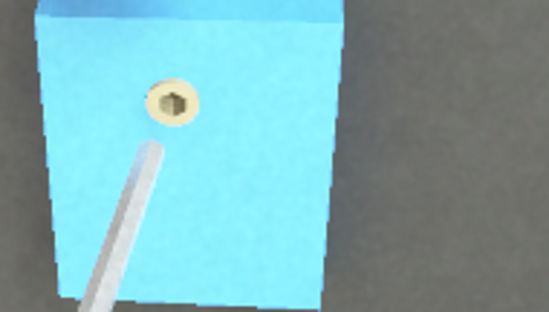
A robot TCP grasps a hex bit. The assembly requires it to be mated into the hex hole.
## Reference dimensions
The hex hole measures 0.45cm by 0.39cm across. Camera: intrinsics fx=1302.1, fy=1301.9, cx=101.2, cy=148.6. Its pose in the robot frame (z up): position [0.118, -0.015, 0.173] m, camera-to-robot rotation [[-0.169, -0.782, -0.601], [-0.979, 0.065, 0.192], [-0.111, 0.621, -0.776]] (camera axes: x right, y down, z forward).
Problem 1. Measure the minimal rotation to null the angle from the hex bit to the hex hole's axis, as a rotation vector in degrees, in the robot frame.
[8, -1, 0]

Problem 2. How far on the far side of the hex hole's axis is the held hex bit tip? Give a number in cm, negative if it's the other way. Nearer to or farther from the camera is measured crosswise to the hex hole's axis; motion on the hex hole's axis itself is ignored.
-0.43

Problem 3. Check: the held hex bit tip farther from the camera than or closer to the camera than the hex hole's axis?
closer

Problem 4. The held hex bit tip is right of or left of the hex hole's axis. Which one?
left

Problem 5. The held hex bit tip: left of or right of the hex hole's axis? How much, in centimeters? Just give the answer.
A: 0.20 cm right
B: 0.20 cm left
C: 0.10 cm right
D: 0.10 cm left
B
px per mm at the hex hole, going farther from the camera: 5.5

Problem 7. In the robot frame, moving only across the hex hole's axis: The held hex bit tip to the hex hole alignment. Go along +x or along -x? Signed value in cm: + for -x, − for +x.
0.46
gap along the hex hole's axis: 1.61 cm
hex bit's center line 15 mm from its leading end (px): (126, 222)
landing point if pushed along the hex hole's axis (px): (161, 79)

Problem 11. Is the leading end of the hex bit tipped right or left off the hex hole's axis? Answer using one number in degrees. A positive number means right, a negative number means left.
8

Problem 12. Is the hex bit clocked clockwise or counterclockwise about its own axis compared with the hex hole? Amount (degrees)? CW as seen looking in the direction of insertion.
Can't tell exactly from this view: probably between 15 degrees clockwise and 17 degrees counterclockwise. A closer look or another angle would help.
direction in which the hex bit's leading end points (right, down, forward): [0.25, -0.61, 0.75]
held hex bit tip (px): (152, 149)
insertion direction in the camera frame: [0.11, -0.62, 0.78]
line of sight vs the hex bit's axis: 40 degrees
